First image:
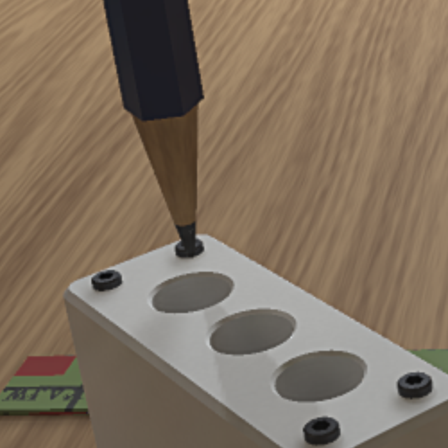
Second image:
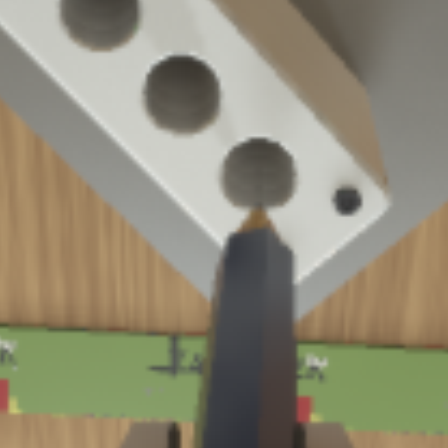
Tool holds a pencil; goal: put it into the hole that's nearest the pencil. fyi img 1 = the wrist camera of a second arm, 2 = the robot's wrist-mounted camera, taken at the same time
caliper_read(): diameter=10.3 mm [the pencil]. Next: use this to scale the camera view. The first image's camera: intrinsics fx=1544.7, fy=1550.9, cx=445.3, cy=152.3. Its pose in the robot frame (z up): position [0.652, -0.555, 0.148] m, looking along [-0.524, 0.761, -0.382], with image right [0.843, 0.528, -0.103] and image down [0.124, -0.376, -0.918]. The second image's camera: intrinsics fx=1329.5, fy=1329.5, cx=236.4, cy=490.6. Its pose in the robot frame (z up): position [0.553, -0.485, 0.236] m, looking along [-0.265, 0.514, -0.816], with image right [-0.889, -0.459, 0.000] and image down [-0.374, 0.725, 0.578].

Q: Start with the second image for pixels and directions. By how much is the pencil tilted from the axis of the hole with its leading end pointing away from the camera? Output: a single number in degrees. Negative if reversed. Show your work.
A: If it were straight, the pencil would be seen about 23° from end-on
It's seen about 18° from end-on
Its rear end leans 23 - 18 = 5° nearer to the camera, so its leading end points further from the camera
So: 5
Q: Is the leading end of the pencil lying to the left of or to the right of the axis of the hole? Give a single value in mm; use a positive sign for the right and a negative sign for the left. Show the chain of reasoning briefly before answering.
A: Leading end at (259, 206), hole at (258, 175)
Gap along the axis ≈ 3.8 mm
Pushed straight in, it lands at (258, 195)
Its miss has a component of 0.8 px to the left
Scale that way ≈ 6.99 px/mm
Offset = 0.8 / 6.99 = 0.1 mm
So: -0.1
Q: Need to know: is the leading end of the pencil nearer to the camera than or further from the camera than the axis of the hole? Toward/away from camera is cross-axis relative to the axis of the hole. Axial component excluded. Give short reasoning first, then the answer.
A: The second image: leading end at (259, 206), hole at (258, 175)
The first image: leading end at (191, 256), hole at (190, 292)
Let g be the gap along the axis, d the offset away from the second image's camera, and s the offset to the right in the second image
s ≈ -0.1 mm
In the second image it looks 4.3 mm out along the axis: 0.37 g + 0.93 d = 4.3
In the first image it looks 4.7 mm out along the axis: 0.9 g + 0.42 d + 0.12 s = 4.7
Solving: g = 3.8 mm, d = 3.1 mm
So: Further
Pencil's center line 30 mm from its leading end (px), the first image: (155, 54)
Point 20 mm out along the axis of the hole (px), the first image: (165, 155)
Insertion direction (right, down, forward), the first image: [0.10, 0.92, 0.38]
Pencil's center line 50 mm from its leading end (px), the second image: (249, 350)
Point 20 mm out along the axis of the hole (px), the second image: (260, 234)
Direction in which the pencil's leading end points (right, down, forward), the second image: [0.03, -0.50, 0.87]
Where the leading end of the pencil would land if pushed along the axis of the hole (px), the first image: (196, 281)
